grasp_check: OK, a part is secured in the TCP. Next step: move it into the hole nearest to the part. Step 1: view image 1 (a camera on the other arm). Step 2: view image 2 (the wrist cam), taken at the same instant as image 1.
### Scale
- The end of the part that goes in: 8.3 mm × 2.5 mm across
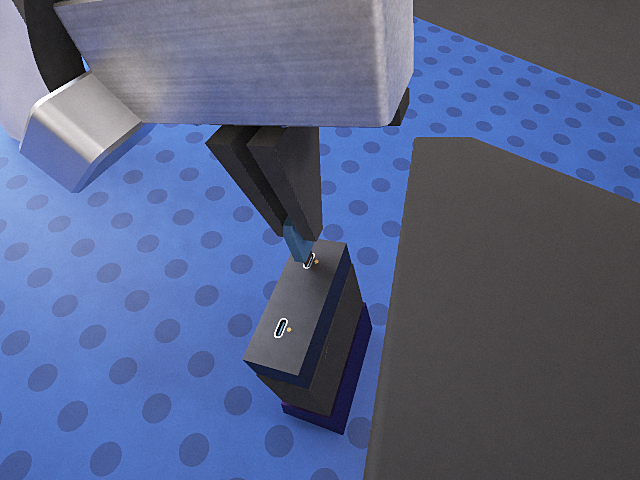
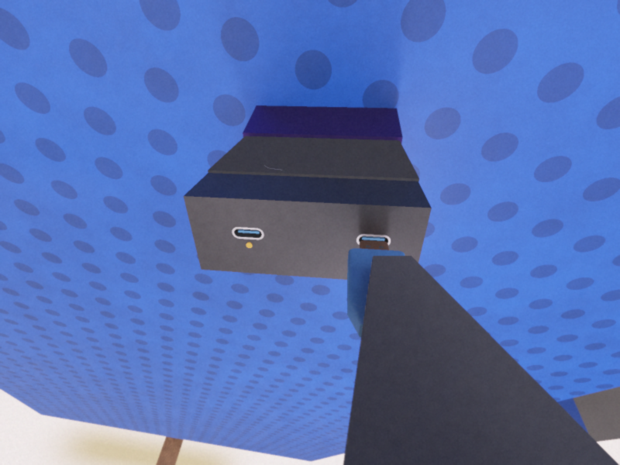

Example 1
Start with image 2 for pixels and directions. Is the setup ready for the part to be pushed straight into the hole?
Yes. It's lined up and straight, so slide it straight in.
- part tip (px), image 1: x=308, y=258
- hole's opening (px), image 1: x=309, y=260
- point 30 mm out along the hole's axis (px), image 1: x=293, y=222
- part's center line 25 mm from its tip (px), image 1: x=295, y=227
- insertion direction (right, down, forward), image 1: [0.21, 0.61, 0.76]
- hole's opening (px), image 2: x=373, y=240
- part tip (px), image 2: x=373, y=243
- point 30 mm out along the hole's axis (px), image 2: x=383, y=317
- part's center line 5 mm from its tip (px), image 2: x=374, y=254
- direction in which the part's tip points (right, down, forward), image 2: [0.11, -0.53, 0.84]
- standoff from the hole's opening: 2 mm
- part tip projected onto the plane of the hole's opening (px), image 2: x=373, y=240
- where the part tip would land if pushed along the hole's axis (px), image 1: x=309, y=260
